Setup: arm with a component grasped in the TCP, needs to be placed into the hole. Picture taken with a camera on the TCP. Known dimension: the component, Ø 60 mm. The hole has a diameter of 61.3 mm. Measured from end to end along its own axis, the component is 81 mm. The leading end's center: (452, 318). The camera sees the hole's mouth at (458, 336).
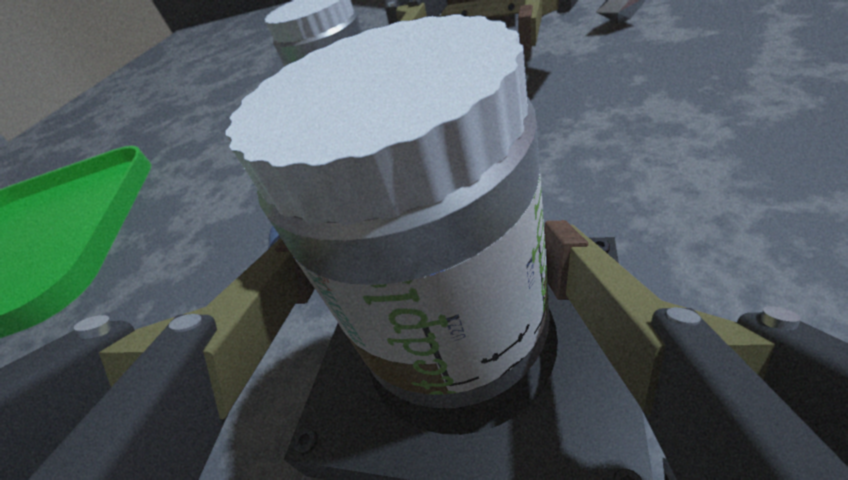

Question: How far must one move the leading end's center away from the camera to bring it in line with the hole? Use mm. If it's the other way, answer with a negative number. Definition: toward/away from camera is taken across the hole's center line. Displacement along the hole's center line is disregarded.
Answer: -4
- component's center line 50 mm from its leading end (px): (411, 199)
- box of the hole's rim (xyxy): [368, 265, 557, 434]
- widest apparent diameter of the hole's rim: 192 px
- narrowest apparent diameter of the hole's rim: 166 px
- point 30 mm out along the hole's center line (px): (438, 277)
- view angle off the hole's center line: 34°
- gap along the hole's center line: 5 mm
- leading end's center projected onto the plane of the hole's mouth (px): (455, 327)
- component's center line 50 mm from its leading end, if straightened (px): (411, 199)
